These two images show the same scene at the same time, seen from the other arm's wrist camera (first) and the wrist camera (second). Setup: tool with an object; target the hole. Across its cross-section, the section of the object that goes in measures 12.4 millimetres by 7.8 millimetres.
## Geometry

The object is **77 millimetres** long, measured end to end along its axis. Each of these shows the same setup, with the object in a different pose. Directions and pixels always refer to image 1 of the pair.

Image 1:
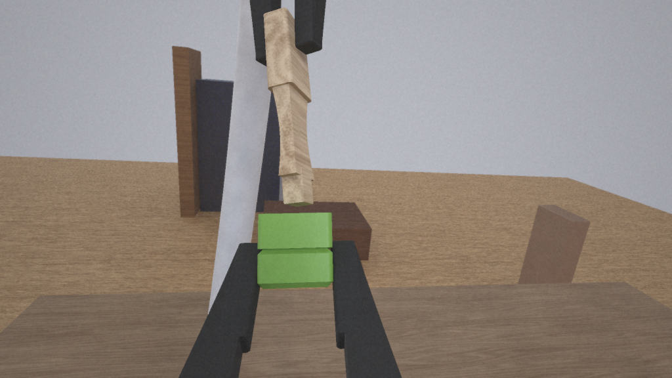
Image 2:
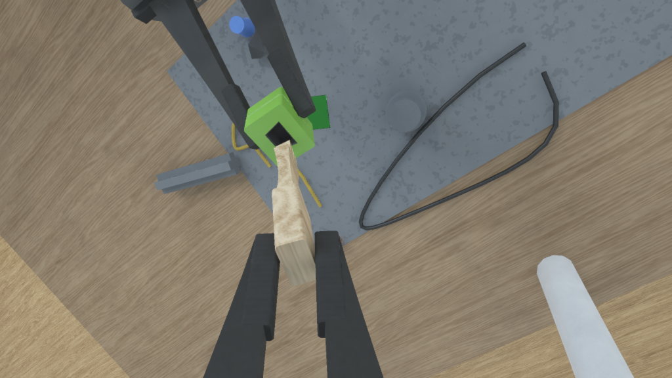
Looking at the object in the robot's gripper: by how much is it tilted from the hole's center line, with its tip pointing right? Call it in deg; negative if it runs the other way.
4

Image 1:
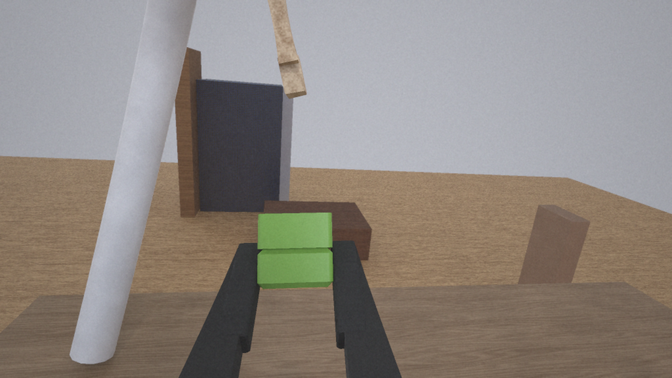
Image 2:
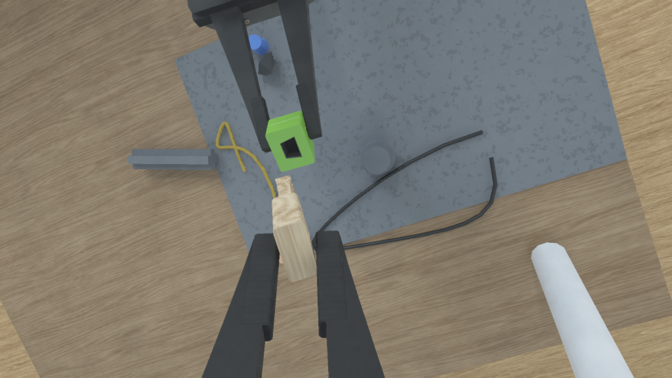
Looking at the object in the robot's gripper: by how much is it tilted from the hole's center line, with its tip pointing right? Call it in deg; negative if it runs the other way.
12

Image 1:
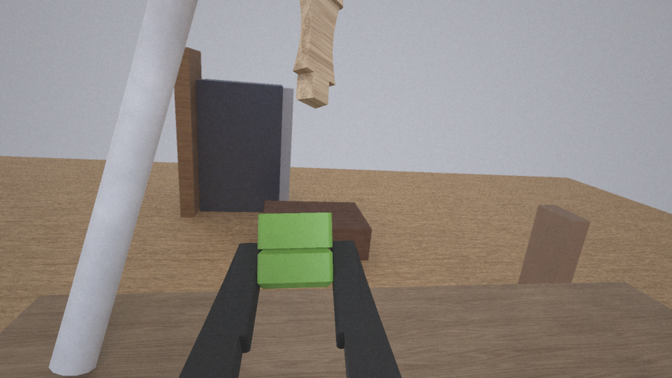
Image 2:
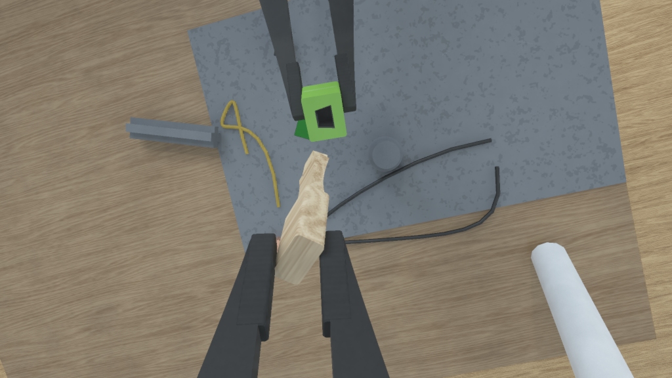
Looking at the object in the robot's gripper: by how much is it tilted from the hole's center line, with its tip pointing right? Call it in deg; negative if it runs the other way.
-4
